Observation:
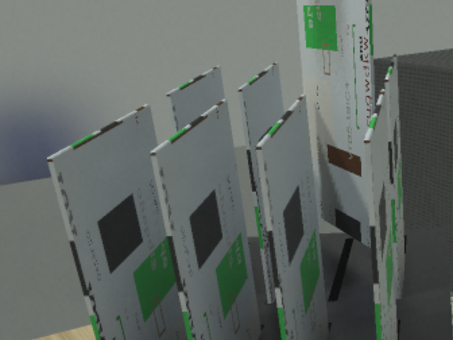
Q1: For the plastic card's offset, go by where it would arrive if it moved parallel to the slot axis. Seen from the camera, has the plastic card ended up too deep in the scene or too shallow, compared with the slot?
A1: Too deep

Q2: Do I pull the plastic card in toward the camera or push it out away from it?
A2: Pull it in toward the camera, 17.0 mm.

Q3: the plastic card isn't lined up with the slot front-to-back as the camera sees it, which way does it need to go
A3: forward, toward the camera

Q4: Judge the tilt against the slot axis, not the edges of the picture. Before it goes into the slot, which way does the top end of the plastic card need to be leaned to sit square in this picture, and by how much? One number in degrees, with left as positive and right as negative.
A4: 1.5°

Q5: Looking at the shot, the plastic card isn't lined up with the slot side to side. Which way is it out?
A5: Right

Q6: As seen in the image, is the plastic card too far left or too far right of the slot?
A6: Too far right

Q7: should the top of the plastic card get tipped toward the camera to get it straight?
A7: yes

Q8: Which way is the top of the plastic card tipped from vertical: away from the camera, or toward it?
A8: away

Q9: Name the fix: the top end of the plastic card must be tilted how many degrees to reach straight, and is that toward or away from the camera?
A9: 1.6 degrees toward the camera
